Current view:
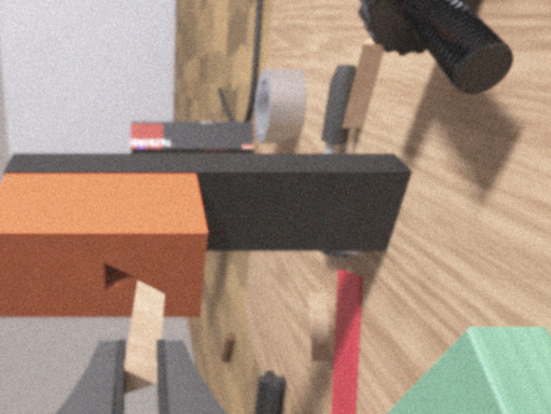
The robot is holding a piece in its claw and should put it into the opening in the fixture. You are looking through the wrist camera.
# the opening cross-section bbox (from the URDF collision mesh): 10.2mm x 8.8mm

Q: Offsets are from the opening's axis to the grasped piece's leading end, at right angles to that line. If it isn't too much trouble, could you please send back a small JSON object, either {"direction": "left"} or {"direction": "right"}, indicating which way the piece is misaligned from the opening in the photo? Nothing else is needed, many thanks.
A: {"direction": "right"}
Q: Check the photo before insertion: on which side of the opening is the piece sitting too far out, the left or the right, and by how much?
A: The right, 9.0 mm
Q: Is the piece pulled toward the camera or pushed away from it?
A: pulled
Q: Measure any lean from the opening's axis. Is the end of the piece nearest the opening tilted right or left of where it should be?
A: right
